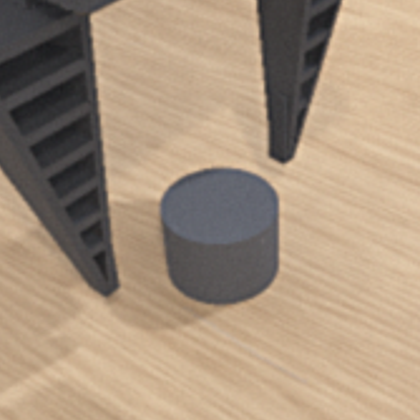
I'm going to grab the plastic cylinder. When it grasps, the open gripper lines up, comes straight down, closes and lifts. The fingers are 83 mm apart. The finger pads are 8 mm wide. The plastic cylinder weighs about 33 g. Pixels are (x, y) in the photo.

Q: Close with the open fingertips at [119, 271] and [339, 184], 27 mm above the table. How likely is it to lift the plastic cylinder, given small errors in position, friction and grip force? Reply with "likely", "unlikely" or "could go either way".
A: could go either way
